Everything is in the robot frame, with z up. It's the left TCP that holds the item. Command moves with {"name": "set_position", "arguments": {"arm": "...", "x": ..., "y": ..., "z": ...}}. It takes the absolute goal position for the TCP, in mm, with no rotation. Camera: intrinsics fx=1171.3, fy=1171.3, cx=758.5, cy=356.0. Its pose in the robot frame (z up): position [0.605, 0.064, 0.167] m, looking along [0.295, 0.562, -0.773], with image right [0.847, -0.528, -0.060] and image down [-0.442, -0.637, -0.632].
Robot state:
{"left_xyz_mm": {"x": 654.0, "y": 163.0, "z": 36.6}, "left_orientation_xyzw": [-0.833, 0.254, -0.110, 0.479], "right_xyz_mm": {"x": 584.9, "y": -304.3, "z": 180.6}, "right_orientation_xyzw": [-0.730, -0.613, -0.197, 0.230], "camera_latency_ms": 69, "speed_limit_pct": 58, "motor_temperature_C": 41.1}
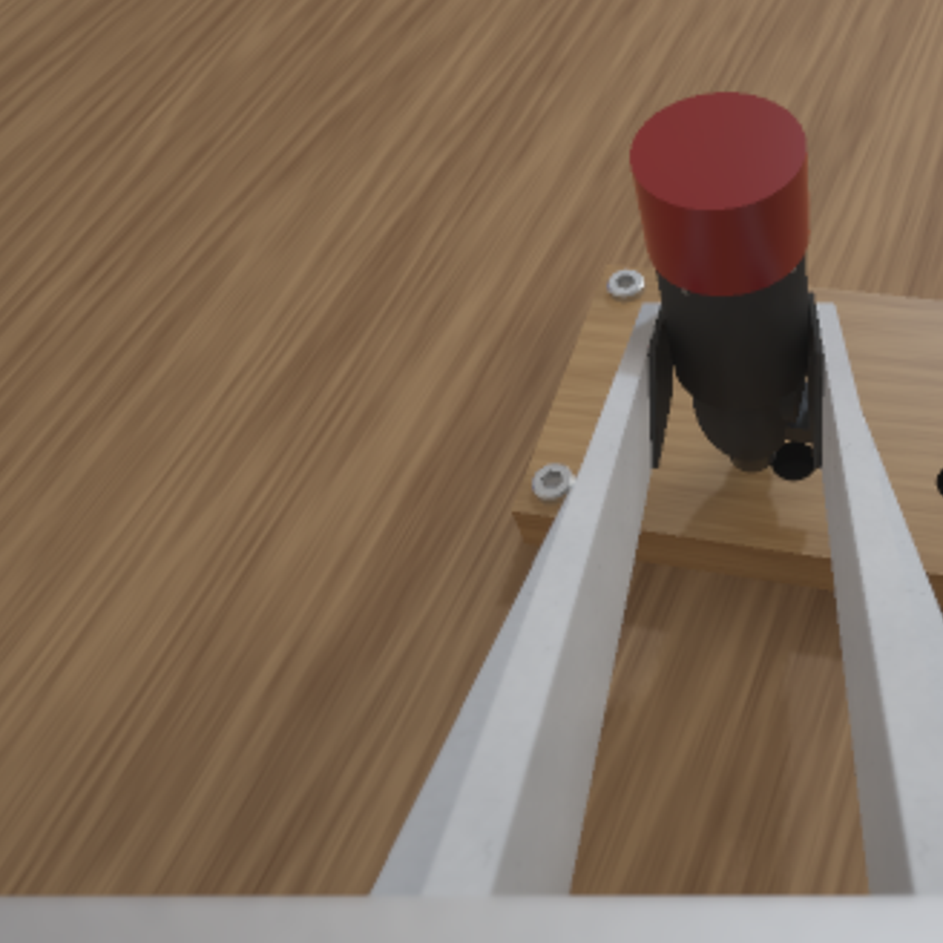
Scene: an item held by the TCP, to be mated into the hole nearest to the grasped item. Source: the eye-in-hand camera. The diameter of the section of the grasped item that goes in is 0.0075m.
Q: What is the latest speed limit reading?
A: 58%
